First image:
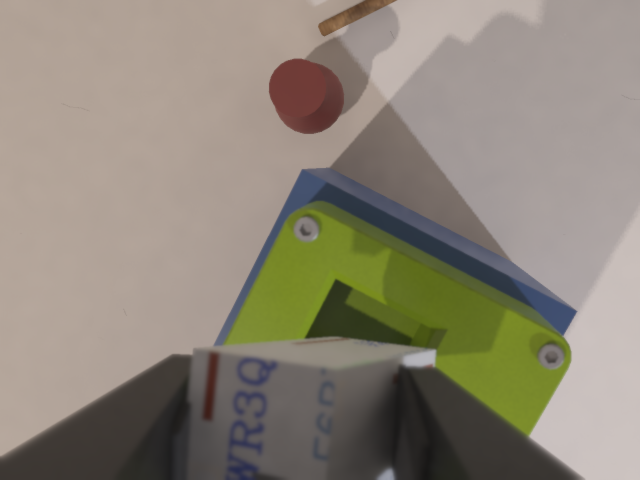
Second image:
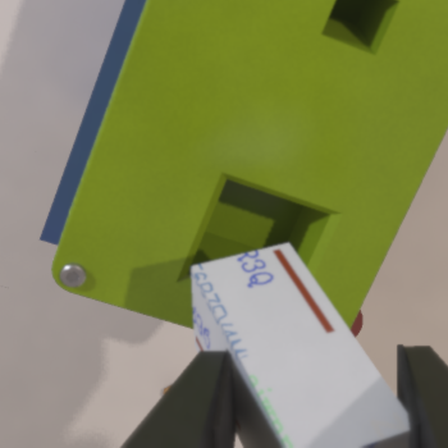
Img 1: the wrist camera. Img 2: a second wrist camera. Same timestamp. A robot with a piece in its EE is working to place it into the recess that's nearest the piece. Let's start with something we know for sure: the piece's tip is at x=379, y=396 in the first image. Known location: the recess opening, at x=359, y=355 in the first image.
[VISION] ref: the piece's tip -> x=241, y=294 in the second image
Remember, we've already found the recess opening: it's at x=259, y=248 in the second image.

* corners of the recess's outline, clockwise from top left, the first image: x=335, y=279, x=436, y=332, x=383, y=429, x=284, y=377
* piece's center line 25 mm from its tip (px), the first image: x=335, y=411
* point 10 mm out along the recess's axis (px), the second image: x=261, y=268
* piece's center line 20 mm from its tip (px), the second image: x=276, y=355
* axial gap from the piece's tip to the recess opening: 2.44 cm
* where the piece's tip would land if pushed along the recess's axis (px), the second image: x=238, y=243
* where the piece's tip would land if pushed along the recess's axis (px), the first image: x=379, y=363
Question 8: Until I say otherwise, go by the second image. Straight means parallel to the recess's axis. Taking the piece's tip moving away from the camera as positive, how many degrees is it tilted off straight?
-11°
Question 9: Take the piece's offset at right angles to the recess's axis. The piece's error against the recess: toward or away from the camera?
Toward
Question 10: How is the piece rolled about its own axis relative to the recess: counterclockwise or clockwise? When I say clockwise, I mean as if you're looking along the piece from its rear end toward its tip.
counterclockwise
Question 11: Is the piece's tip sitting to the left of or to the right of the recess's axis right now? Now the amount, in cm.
0.49 cm left
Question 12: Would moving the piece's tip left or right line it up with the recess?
right
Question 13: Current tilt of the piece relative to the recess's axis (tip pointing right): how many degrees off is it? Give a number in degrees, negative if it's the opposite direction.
-18
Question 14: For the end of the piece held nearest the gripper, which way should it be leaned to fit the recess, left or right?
left
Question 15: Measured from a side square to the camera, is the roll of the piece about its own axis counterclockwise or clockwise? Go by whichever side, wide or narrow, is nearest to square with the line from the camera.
clockwise
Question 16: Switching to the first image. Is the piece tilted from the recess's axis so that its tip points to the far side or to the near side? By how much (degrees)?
10° to the far side
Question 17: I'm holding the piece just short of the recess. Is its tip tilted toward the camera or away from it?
Away from the camera.
